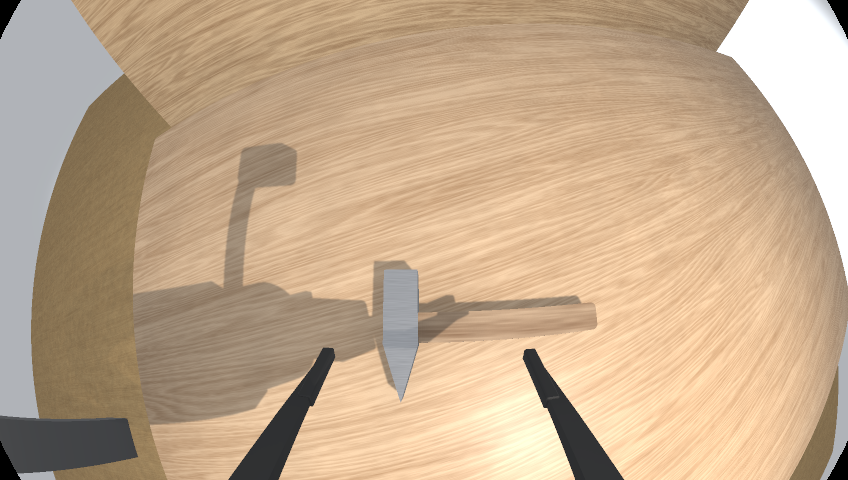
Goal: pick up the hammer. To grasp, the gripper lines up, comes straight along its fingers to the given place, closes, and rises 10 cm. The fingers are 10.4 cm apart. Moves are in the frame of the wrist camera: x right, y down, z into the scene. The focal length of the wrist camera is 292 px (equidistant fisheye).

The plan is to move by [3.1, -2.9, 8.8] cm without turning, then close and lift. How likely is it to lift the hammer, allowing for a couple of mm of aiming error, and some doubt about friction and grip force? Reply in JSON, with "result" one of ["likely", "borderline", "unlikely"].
{"result": "unlikely"}

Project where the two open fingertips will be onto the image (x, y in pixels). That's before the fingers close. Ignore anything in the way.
[401, 281] and [525, 280]

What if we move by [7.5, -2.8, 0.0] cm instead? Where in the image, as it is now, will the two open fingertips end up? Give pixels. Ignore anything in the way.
[472, 305] and [633, 296]

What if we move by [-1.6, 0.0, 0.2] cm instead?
[309, 348] and [494, 354]

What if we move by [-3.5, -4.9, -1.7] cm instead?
[256, 266] and [467, 271]

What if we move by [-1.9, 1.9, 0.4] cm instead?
[310, 376] and [486, 383]
